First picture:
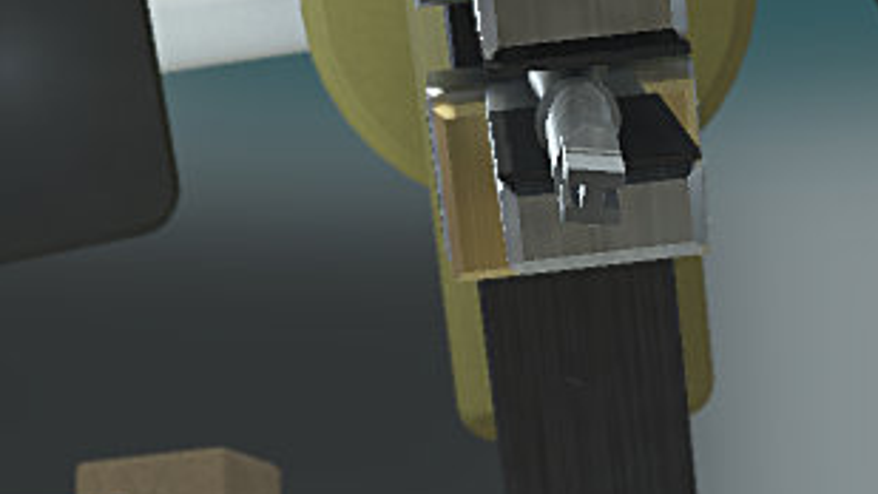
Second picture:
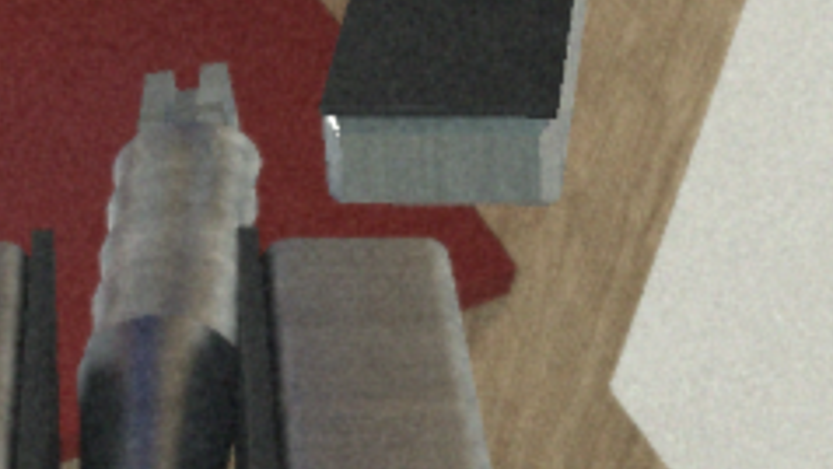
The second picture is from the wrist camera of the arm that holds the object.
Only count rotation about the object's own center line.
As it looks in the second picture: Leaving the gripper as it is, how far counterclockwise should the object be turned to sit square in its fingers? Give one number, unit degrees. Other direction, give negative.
-11

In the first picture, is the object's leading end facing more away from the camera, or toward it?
toward

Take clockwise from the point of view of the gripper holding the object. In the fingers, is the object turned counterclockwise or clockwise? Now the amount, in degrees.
11 degrees counterclockwise

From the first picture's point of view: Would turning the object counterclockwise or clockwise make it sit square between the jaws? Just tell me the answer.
counterclockwise
